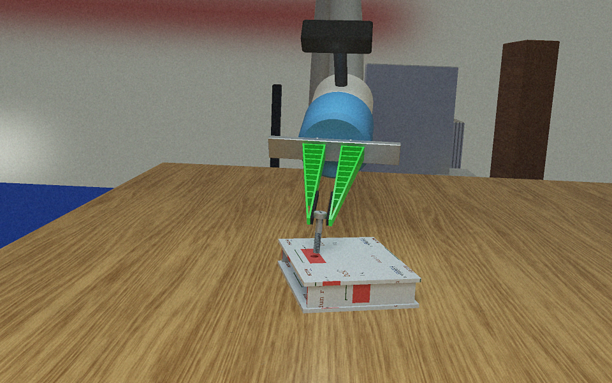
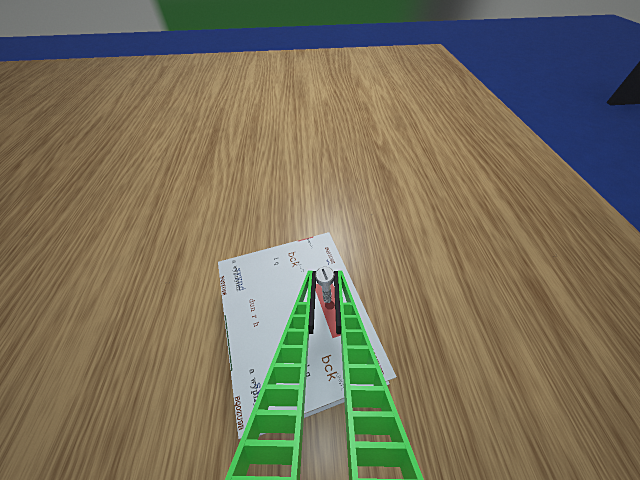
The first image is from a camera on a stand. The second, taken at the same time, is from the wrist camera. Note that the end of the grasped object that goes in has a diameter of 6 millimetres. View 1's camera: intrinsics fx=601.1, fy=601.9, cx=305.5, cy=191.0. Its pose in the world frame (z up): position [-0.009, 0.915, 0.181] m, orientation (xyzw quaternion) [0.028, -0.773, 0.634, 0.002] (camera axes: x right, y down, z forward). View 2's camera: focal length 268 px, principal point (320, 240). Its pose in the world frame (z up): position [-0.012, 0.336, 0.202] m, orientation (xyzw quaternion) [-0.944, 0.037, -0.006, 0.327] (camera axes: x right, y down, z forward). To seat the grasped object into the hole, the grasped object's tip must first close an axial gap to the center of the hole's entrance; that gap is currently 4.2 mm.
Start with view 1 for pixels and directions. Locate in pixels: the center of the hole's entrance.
(314, 256)
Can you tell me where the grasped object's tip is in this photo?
(316, 252)
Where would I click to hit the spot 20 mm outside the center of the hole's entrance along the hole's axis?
(315, 233)
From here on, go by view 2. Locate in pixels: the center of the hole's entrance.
(329, 305)
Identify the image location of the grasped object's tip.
(327, 299)
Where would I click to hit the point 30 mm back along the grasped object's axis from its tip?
(325, 278)
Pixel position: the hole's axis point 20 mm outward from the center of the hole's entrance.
(330, 291)
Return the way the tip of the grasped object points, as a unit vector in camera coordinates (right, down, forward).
[0.07, 0.60, 0.80]
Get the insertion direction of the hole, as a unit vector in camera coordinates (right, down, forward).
[0.01, 0.62, 0.79]
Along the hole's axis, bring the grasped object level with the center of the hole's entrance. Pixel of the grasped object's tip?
(327, 302)
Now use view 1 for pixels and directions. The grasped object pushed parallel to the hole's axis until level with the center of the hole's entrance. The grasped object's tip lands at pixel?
(316, 257)
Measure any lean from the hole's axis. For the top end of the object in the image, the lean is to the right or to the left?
right
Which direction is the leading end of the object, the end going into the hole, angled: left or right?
left
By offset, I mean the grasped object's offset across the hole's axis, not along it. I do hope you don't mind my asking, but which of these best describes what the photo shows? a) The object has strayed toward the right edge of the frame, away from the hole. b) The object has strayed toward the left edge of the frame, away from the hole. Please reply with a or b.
a
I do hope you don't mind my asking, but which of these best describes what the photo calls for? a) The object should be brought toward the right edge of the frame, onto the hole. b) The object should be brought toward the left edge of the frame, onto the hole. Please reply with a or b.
b
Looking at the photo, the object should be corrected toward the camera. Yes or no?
No
